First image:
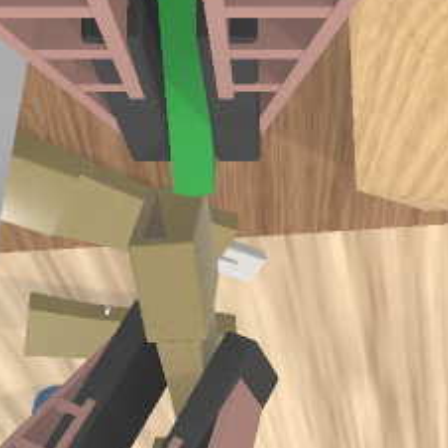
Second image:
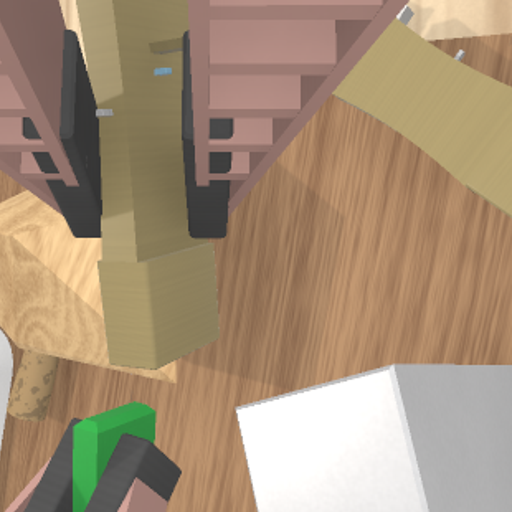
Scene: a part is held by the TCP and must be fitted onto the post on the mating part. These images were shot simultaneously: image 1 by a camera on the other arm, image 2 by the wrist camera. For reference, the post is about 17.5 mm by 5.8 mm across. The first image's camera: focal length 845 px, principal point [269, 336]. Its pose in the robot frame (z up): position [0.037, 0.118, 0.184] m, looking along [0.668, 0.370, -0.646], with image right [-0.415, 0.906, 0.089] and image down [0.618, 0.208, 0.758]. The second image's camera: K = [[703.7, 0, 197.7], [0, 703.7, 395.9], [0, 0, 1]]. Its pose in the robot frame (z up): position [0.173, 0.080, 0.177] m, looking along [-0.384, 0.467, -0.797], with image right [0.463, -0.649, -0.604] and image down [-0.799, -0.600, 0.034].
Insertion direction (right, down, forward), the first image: [0.00, -0.76, -0.64]

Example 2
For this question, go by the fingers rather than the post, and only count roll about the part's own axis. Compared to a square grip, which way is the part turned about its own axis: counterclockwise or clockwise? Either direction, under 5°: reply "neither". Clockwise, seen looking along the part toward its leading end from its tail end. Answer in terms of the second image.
Clockwise
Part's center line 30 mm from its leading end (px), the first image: [193, 357]
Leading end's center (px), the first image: [168, 212]

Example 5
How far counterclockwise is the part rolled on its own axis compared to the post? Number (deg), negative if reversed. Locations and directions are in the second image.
2
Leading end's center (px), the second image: [167, 351]
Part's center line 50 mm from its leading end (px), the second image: [140, 59]
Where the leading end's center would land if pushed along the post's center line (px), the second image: [164, 409]
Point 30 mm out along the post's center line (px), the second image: [121, 250]
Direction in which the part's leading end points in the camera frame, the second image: [0.07, 0.94, 0.33]
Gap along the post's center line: 11.7 mm
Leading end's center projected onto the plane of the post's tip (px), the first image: [163, 149]
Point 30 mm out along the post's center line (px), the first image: [207, 323]
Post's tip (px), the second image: [116, 411]
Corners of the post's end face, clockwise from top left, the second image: [84, 418], [134, 401], [146, 404], [96, 422]

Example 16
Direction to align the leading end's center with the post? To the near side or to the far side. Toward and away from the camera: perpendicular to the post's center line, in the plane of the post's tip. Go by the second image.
Near side

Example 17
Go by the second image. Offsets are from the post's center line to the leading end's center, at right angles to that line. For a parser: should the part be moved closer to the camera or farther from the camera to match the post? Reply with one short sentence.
It should be moved closer to the camera.

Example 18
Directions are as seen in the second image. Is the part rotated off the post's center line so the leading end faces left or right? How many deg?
Right, 8°

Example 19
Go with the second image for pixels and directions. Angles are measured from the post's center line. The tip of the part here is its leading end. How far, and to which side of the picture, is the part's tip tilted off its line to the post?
8° to the right
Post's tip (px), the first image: [198, 171]

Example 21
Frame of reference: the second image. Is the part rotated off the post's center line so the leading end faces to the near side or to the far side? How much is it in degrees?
Far side, 2°

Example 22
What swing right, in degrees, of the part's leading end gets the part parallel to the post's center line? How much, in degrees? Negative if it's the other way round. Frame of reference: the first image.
5

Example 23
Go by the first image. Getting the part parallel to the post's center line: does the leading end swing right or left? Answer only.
Right

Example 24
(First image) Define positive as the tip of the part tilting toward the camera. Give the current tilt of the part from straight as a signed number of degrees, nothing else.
-7

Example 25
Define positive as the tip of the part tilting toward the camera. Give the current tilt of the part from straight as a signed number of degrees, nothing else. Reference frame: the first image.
-7
